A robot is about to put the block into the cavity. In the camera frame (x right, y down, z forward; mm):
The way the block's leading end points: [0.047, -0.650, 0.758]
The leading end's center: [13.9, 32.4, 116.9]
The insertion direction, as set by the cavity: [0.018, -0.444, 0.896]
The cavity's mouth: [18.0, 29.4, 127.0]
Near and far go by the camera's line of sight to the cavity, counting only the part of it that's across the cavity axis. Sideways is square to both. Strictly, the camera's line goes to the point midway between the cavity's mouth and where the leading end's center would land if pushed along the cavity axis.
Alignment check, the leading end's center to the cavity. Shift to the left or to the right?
Right
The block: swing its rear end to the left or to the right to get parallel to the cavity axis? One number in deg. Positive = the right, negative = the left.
4
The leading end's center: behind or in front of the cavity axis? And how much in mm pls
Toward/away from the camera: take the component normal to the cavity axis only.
In front, 2 mm
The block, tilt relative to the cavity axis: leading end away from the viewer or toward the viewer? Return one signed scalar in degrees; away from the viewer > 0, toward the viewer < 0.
-14
